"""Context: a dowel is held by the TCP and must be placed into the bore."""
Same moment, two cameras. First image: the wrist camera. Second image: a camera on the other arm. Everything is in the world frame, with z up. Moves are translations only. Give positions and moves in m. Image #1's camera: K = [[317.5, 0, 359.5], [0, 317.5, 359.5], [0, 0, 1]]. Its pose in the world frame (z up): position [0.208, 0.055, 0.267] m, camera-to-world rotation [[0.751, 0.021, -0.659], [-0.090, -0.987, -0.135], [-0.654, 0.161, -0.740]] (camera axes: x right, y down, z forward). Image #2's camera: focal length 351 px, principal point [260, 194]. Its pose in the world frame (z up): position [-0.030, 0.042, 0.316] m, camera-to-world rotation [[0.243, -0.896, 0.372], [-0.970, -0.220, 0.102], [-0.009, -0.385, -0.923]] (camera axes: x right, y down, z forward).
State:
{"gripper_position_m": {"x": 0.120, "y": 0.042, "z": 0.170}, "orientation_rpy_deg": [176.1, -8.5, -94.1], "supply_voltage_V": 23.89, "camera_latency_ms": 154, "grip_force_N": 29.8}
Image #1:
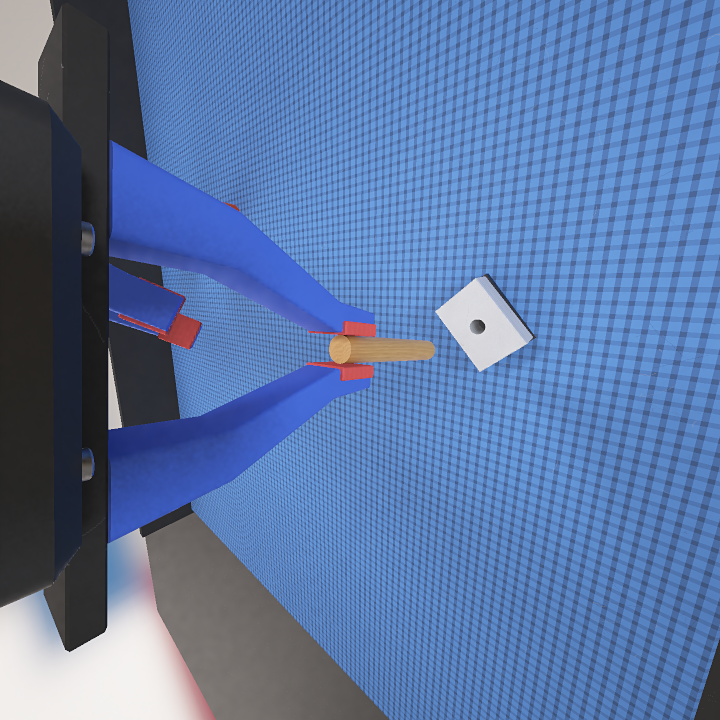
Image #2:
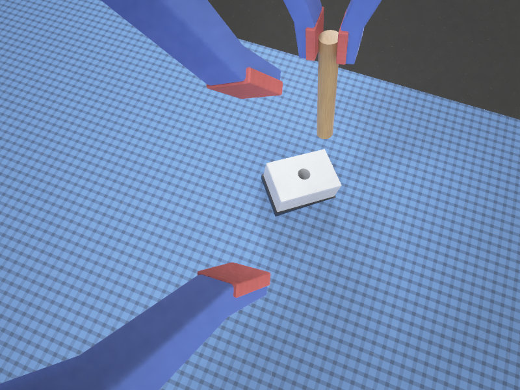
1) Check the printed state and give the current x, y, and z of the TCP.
{"x": 0.120, "y": 0.042, "z": 0.170}
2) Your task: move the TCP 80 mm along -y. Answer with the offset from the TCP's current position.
{"x": 0.000, "y": -0.080, "z": 0.000}
